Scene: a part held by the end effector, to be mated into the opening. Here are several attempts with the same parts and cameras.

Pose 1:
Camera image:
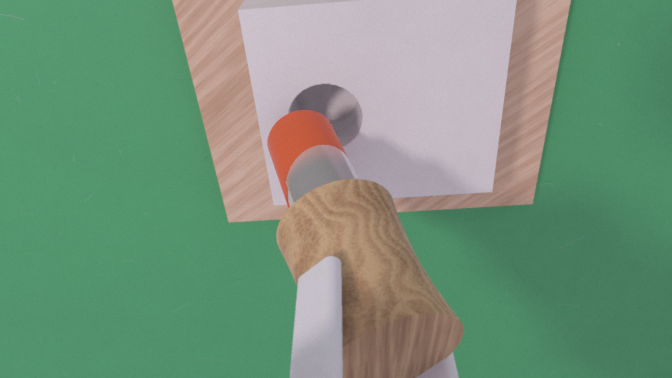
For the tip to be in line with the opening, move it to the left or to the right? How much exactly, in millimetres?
8 mm right
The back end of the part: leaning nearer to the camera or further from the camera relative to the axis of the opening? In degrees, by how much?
9° further
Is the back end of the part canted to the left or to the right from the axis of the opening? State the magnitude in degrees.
19° right
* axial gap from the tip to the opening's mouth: 5 mm

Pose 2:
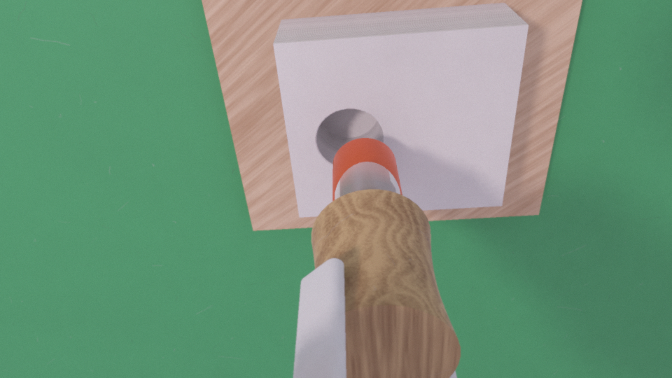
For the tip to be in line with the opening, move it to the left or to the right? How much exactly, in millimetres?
5 mm left
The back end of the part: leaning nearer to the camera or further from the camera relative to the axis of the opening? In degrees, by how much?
0°
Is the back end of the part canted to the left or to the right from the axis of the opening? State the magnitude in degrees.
0°
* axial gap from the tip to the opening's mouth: 10 mm

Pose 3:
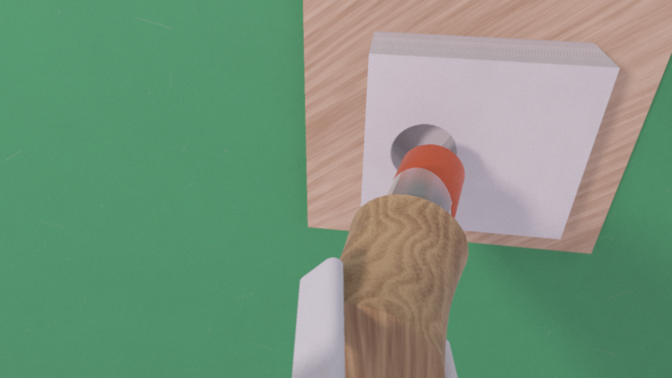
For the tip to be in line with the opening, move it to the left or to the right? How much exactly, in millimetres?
3 mm left
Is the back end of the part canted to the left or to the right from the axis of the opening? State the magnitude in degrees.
12° left
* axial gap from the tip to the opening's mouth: 16 mm

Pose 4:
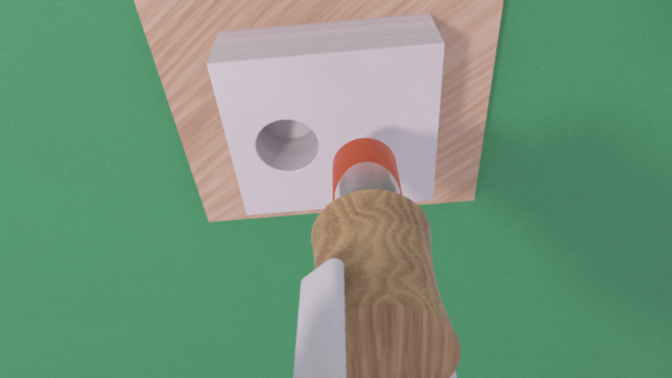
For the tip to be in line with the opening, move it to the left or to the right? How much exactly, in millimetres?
29 mm left
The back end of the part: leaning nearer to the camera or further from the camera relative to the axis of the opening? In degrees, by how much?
6° nearer
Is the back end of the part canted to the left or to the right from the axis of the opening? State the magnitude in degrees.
2° left
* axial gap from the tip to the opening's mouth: 20 mm

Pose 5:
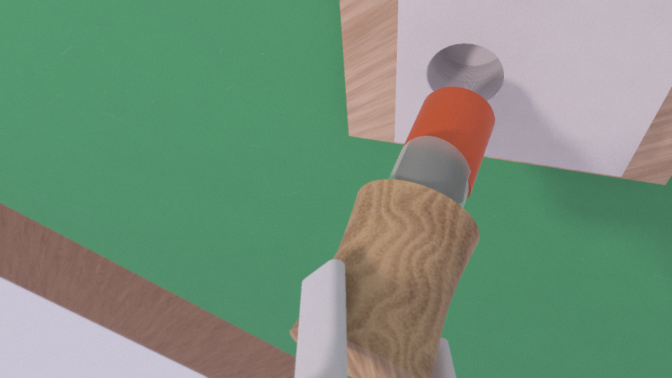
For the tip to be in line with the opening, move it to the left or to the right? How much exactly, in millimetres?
1 mm left
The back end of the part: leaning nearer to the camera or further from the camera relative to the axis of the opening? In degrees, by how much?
7° further
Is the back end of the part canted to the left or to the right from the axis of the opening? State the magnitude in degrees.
8° left
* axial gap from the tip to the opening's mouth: 19 mm

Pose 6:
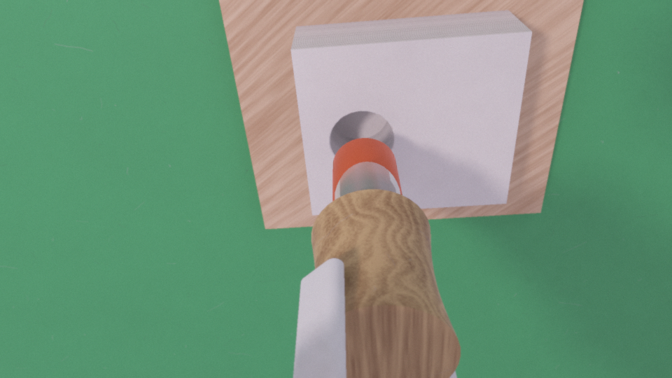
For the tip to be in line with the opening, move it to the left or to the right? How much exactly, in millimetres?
0 mm
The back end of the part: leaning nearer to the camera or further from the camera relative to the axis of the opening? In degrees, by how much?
0°
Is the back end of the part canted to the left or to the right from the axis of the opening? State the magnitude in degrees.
0°
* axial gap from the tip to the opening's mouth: 18 mm

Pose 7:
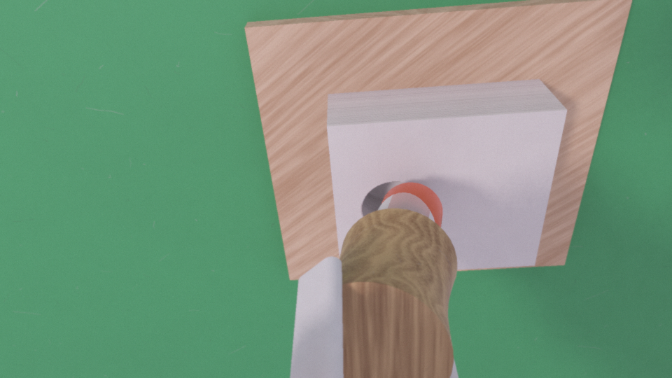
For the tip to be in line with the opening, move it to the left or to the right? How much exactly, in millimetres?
7 mm left
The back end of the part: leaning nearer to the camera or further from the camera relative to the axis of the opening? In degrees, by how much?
17° nearer
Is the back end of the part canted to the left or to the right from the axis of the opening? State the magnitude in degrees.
11° left
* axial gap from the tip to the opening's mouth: 8 mm

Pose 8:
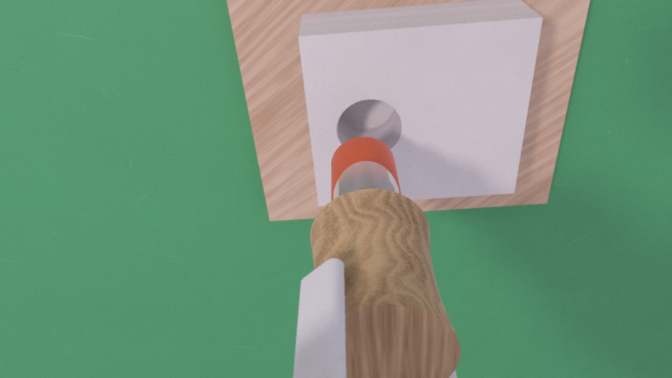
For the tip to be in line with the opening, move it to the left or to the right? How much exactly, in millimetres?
4 mm right
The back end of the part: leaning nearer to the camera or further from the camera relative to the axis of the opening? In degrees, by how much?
0°
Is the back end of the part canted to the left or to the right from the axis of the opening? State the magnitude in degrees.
0°
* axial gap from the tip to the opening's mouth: 18 mm
